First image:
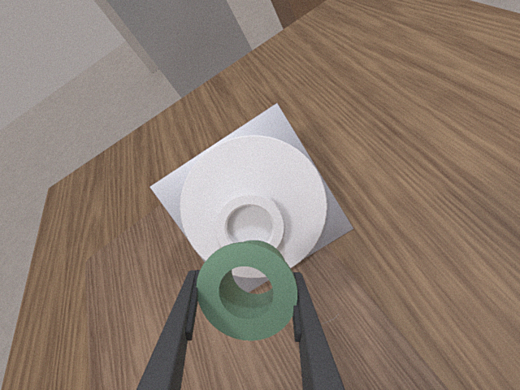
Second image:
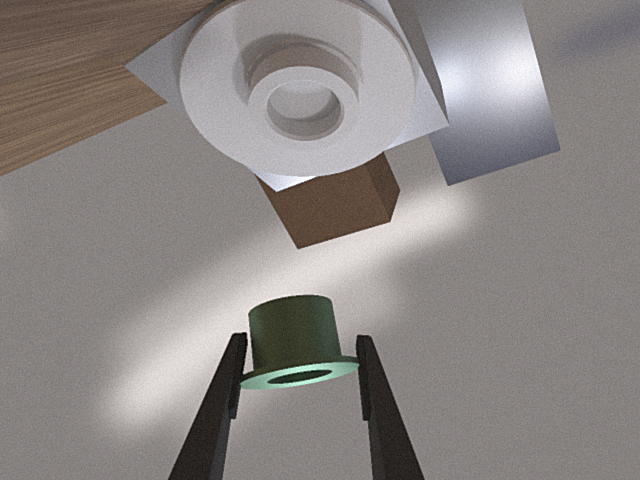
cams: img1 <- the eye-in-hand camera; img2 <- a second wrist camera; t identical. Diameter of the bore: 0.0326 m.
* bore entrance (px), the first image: (249, 228)
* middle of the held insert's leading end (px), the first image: (255, 271)
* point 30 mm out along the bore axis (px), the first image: (249, 242)
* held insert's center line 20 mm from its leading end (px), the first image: (247, 289)
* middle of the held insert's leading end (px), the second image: (290, 309)
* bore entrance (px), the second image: (303, 112)
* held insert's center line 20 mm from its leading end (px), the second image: (298, 367)
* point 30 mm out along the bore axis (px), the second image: (301, 167)
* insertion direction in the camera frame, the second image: [0.01, -0.87, 0.49]
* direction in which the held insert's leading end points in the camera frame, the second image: [-0.16, -0.89, 0.43]
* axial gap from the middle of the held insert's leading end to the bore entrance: 88 mm
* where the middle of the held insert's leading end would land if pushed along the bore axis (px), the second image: (298, 124)
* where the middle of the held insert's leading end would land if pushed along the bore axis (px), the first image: (253, 219)
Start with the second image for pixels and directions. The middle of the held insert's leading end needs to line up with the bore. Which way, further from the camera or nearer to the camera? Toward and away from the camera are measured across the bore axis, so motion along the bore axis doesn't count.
nearer
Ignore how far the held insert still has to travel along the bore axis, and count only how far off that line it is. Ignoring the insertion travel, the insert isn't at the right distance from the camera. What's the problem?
It's too far from the camera.
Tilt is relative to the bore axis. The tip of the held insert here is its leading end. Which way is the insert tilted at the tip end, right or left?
Left
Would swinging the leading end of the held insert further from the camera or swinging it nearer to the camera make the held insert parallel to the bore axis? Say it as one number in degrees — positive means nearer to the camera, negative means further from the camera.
-3
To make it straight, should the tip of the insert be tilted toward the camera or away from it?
The tip should be tilted 3° away from the camera.
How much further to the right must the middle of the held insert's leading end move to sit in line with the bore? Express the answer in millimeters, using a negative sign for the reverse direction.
2
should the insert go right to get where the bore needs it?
yes
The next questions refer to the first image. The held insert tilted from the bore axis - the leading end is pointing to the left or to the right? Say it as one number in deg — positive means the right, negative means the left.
10
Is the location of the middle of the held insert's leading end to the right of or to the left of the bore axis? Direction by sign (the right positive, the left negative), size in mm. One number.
3
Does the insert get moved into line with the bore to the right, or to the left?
left
